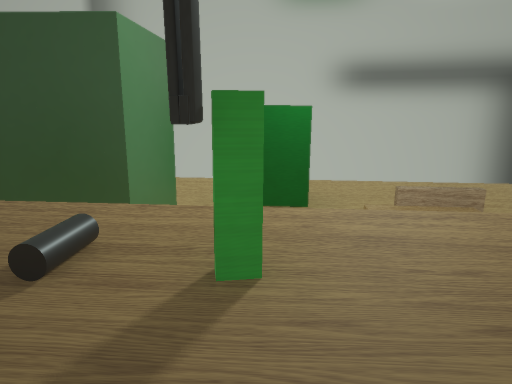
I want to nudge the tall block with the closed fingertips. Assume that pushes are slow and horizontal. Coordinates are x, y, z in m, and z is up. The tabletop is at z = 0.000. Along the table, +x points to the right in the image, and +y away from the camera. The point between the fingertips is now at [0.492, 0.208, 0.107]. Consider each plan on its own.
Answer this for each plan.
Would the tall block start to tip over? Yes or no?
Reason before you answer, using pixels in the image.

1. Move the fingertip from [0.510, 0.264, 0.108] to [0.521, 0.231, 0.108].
Center of mass: [237, 187]
Path: [226, 118] to [240, 120]
The push is 0.108 m up, and the edge of the base is 0.010 m past the center of mass.
Tipping takes table friction over about 0.1, and most tables have more.
Answer: Yes

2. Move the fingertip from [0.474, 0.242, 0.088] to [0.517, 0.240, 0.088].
Center of mass: [237, 187]
Path: [169, 149] to [233, 150]
The push is 0.088 m up, and the edge of the base is 0.017 m past the center of mass.
Tipping takes table friction over about 0.2, and most tables have more.
Answer: Yes
